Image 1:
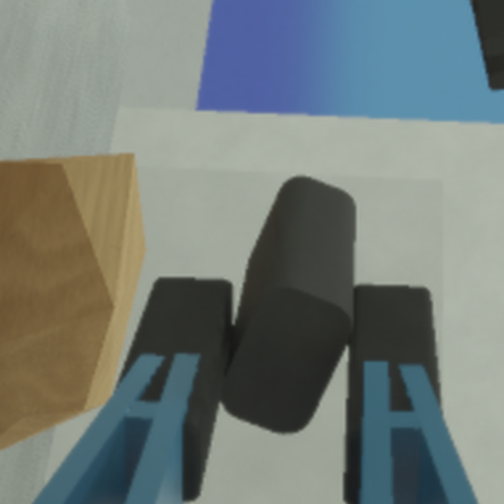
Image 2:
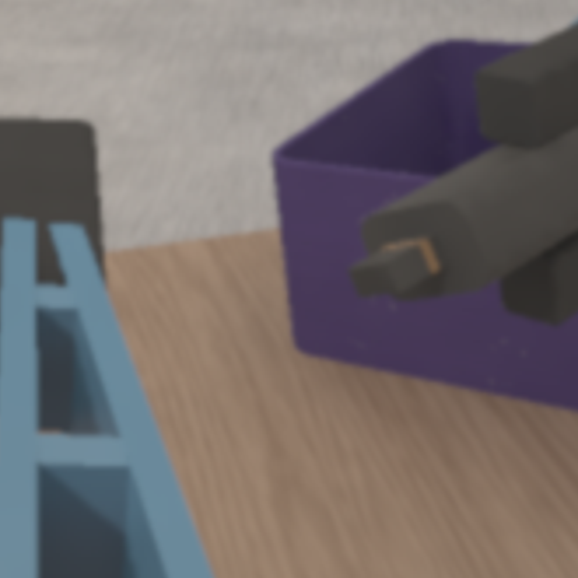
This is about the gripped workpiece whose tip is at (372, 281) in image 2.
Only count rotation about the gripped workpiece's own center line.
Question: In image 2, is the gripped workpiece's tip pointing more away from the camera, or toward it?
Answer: Toward

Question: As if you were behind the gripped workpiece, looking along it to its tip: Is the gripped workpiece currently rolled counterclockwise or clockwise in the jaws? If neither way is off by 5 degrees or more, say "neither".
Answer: Clockwise

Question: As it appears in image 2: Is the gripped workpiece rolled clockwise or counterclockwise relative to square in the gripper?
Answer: Counterclockwise
